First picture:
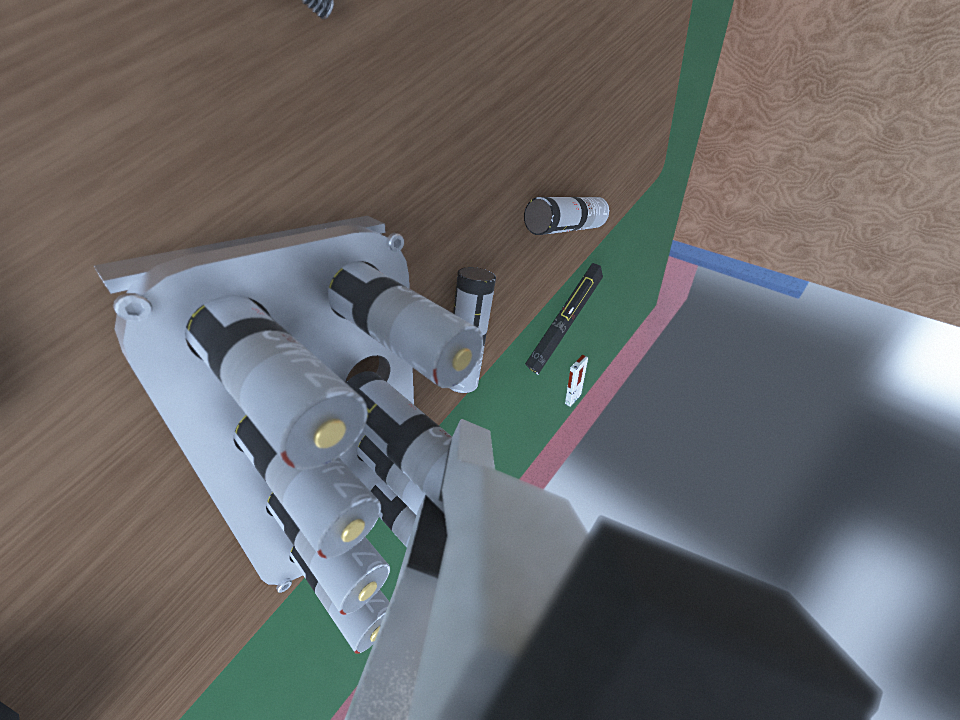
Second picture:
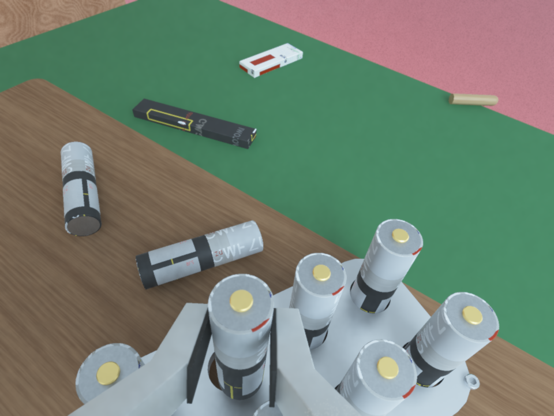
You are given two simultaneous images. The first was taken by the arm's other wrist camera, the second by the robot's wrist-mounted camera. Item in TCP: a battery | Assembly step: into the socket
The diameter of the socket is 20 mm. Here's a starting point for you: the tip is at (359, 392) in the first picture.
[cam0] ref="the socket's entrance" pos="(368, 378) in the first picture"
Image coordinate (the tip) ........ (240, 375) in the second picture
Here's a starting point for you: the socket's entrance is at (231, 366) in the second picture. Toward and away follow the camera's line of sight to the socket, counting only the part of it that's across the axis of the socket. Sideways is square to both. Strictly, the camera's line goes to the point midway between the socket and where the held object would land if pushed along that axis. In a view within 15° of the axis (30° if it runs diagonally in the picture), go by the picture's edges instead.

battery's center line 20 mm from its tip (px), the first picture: (392, 422)
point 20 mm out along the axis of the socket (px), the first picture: (401, 405)
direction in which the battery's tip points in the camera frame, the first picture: [-0.73, -0.48, 0.48]
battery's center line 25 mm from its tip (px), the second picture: (241, 353)
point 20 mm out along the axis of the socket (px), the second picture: (229, 349)
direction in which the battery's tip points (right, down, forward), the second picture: [-0.07, 0.65, 0.75]
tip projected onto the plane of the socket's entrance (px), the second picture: (241, 377)
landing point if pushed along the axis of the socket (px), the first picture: (355, 388)
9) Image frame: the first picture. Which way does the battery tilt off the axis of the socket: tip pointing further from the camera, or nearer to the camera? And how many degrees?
1° nearer
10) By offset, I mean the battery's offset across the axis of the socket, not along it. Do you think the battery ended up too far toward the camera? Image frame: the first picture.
Yes
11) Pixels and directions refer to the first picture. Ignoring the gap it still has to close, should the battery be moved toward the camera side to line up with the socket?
No
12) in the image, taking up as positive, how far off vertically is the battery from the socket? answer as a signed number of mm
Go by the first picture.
-5.9 mm
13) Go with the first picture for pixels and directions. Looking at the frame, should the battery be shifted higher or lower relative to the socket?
Higher
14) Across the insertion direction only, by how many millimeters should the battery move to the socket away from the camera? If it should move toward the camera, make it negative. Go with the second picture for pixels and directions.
+5.0 mm
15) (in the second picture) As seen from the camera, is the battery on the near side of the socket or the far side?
near
